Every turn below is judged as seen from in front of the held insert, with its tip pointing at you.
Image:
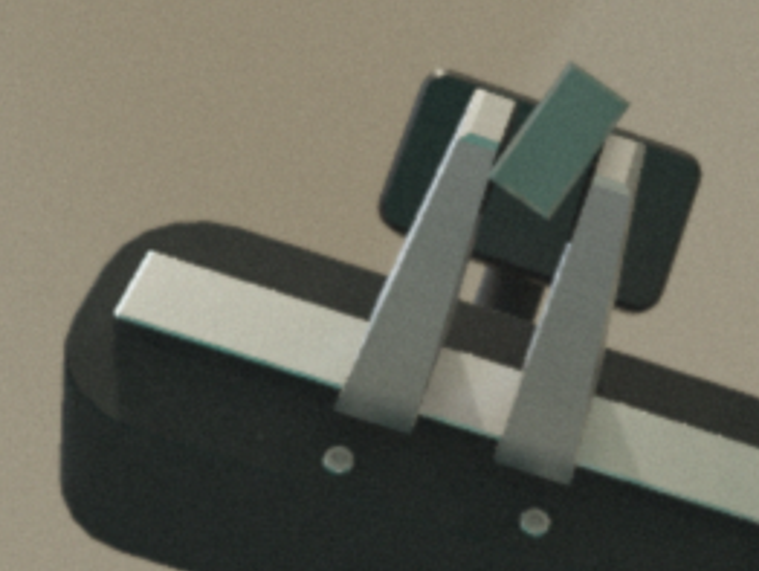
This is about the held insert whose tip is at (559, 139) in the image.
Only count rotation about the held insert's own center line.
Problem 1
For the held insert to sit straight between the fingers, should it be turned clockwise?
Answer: no
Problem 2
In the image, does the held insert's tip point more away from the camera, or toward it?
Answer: toward
